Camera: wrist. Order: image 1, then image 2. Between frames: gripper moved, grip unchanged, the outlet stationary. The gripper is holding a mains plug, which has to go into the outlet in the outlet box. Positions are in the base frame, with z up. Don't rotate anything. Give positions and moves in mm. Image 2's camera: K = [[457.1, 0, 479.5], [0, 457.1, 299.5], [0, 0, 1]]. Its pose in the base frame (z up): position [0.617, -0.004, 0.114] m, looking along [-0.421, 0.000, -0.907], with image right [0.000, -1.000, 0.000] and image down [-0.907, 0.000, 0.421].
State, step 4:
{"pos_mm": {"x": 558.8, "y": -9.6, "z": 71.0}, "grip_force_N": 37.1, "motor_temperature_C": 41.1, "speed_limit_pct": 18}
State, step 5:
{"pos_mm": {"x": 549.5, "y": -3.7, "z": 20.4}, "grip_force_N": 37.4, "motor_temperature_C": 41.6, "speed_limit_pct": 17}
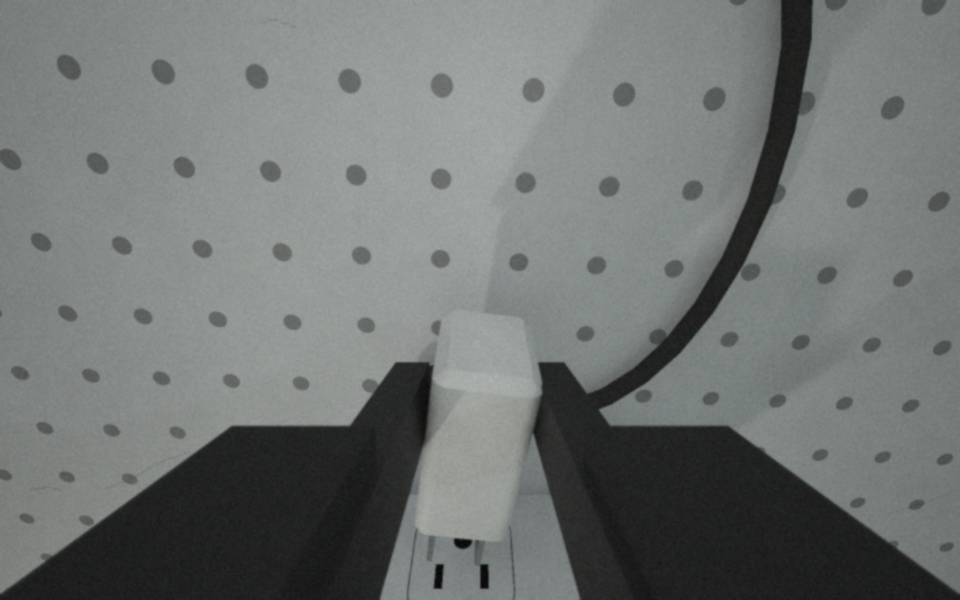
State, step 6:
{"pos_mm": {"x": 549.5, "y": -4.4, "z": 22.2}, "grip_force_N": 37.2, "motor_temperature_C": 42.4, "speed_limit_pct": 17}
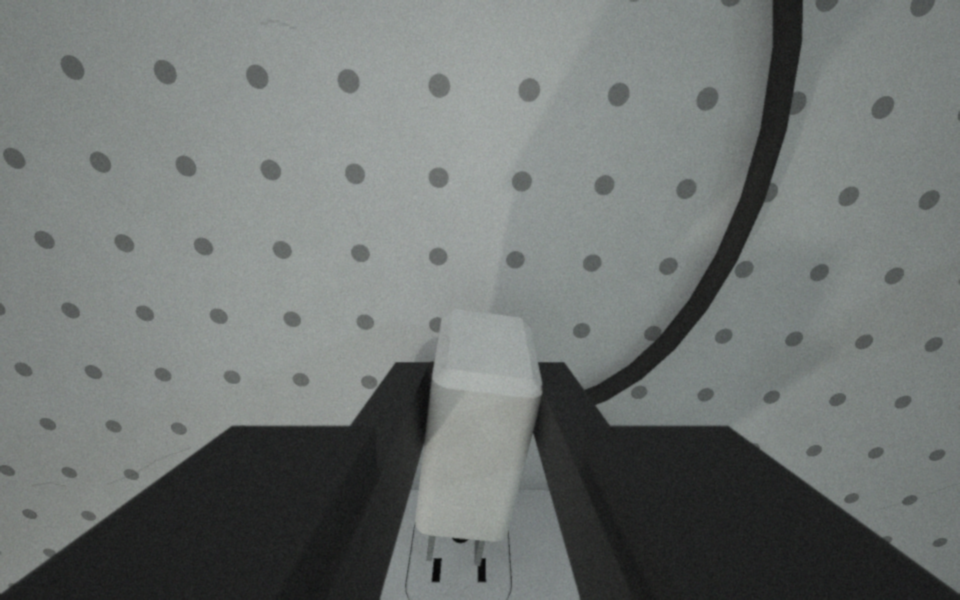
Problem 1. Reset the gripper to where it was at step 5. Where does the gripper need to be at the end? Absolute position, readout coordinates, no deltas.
{"x": 549.5, "y": -3.7, "z": 20.4}
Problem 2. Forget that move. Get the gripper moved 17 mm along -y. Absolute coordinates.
{"x": 549.5, "y": -21.4, "z": 22.2}
